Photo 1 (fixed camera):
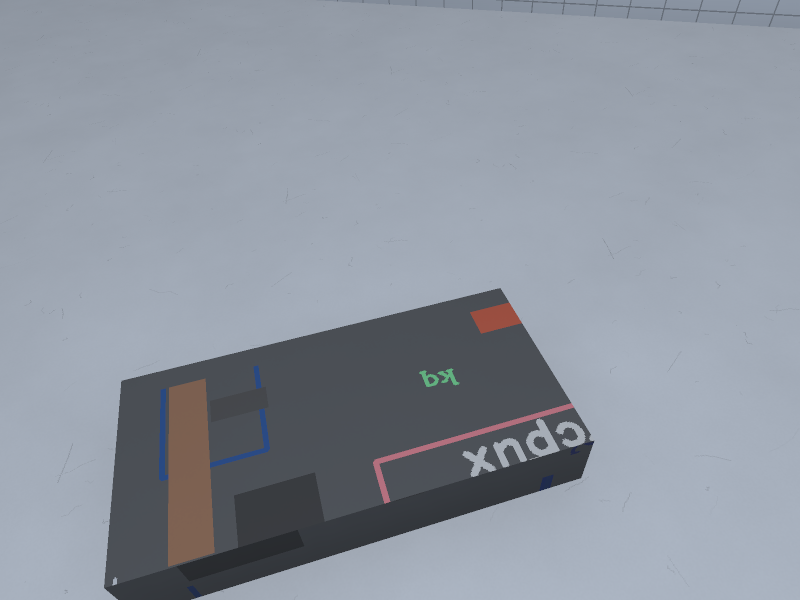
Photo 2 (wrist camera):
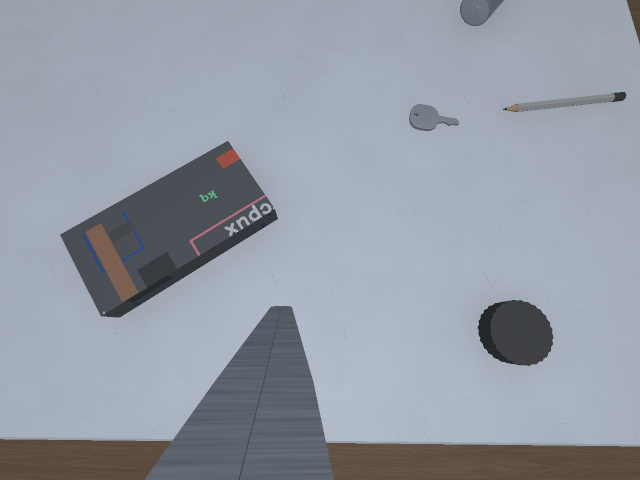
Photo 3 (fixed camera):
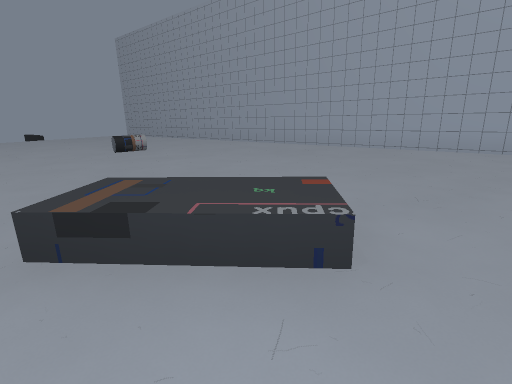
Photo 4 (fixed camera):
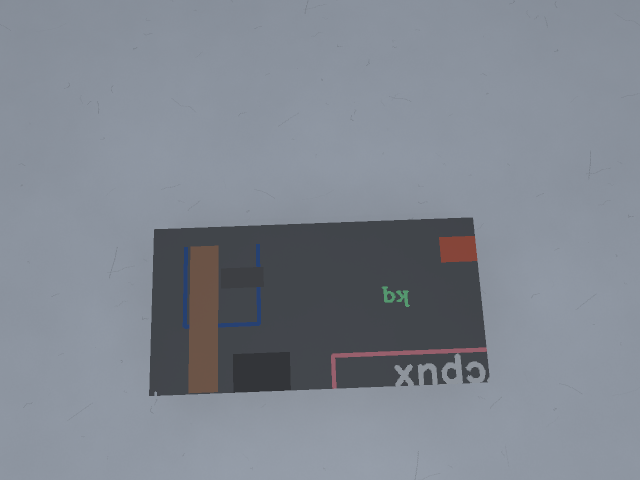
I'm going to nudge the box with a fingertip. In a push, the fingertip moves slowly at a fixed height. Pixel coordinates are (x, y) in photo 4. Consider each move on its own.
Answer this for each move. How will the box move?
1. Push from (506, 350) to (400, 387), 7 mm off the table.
It slides, and turns clockwise by about 25° (seen from above).
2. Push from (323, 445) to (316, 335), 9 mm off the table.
It slides along with almost no turn.
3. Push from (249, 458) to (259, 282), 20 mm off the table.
It slides, and turns clockwise by about 30° (seen from above).
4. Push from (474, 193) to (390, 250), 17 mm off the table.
It slides, and turns clockwise by about 15° (seen from above).
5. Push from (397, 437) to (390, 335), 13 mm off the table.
It slides, and turns counterclockwise by about 15° (seen from above).
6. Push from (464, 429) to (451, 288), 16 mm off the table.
It slides, and turns counterclockwise by about 25° (seen from above).
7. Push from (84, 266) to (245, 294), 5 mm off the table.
It slides along with almost no turn.
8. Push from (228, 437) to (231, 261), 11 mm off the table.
It slides, and turns clockwise by about 35° (seen from above).
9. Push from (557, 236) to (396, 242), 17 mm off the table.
It slides, and turns counterclockwise by about 10° (seen from above).
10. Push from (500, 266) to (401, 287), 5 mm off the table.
It slides along with almost no turn.
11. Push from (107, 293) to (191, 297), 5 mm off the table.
It slides along with almost no turn.
